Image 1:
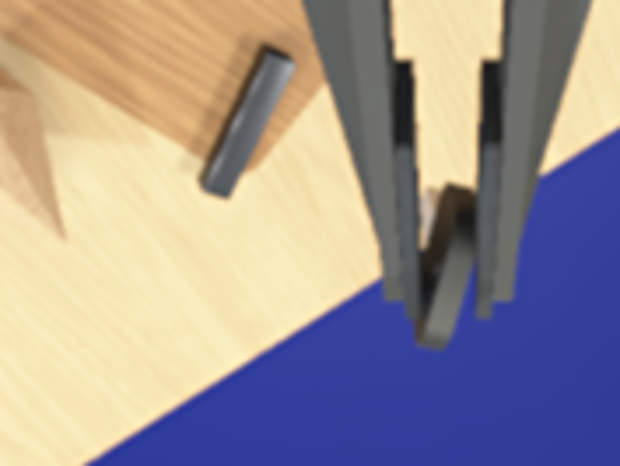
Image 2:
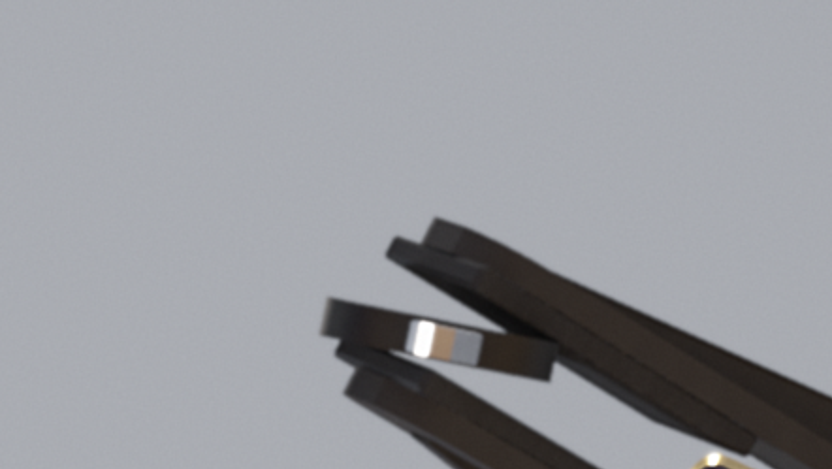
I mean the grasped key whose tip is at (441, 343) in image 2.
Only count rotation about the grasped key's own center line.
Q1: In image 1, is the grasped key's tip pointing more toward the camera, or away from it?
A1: away
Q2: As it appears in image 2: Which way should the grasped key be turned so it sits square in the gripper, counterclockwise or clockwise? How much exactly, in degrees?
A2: 15.8 deg clockwise
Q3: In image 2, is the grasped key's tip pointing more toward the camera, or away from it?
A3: toward
